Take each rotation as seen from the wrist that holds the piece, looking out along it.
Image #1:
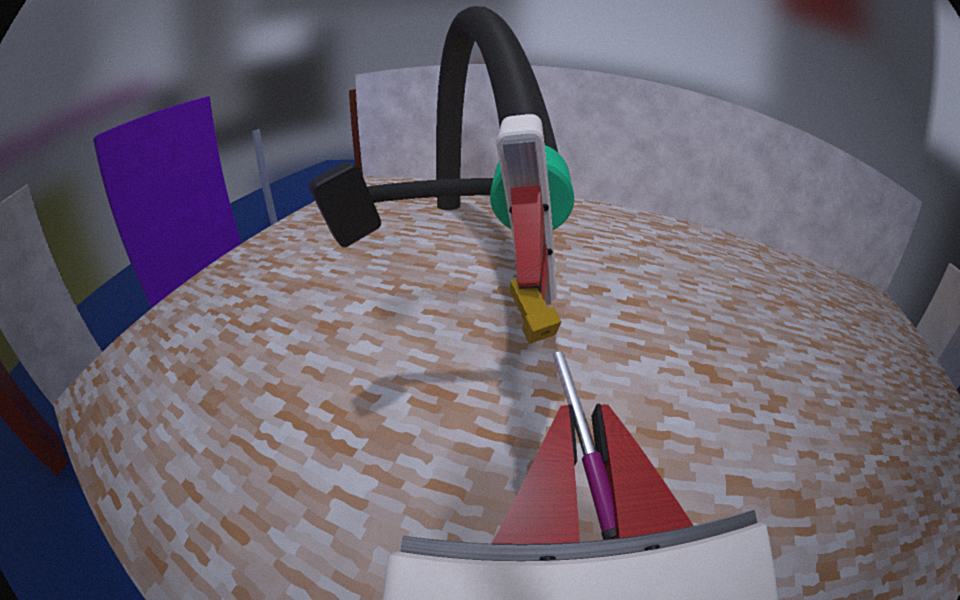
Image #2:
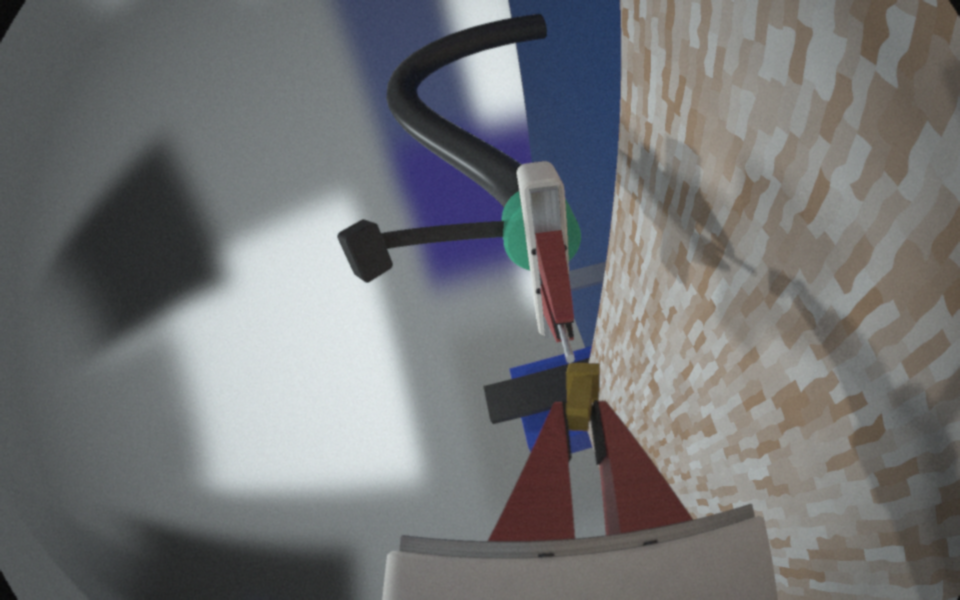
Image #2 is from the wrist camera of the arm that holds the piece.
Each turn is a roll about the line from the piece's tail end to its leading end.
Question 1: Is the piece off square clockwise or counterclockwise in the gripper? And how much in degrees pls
7° counterclockwise
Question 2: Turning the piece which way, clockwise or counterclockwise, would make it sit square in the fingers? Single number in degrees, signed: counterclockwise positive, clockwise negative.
-7
